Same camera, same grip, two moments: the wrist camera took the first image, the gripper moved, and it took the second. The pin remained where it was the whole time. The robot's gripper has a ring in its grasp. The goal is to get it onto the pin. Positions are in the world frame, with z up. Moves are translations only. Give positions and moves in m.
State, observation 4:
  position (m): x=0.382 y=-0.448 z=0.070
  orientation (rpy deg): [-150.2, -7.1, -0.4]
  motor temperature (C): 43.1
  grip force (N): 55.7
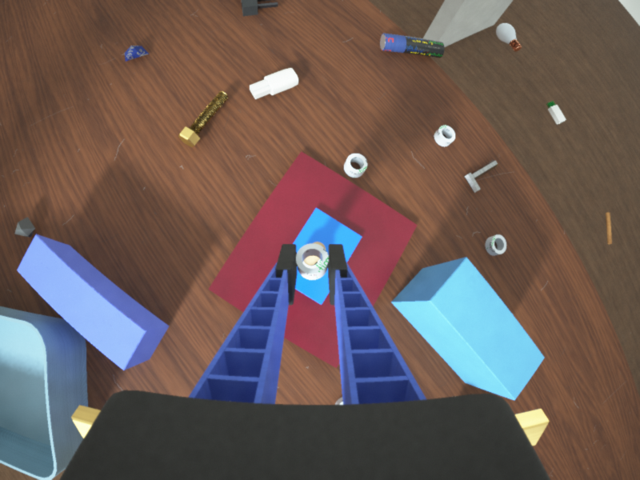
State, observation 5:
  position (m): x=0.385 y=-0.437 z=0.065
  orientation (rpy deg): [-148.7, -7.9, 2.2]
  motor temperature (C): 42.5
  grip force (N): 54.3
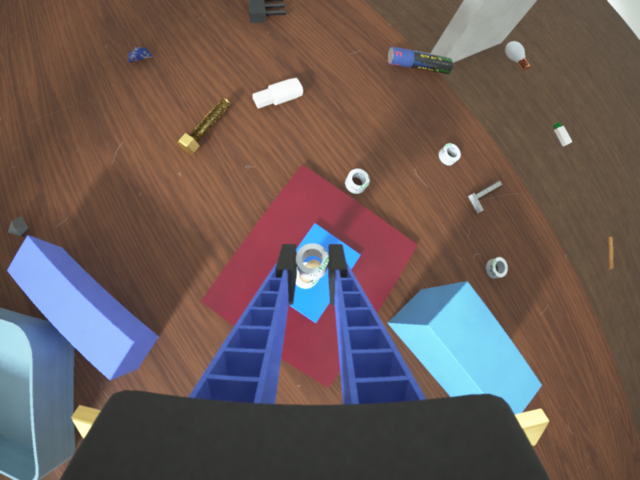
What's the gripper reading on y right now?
-0.437
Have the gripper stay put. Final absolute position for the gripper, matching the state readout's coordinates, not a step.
x=0.385 y=-0.437 z=0.065
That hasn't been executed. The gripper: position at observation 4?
x=0.382 y=-0.448 z=0.070
